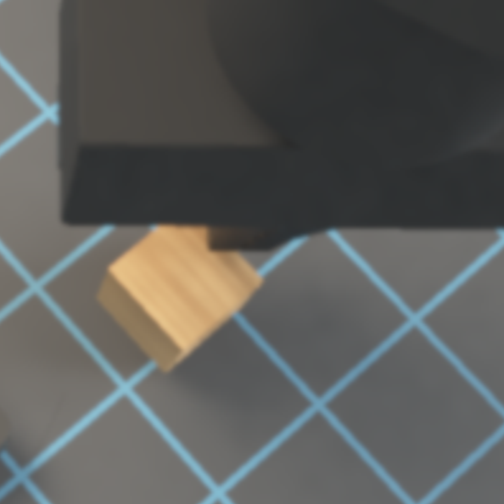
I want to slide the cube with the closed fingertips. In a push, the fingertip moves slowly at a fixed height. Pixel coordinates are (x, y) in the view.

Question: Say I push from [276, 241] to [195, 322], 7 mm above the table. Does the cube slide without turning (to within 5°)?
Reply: No.
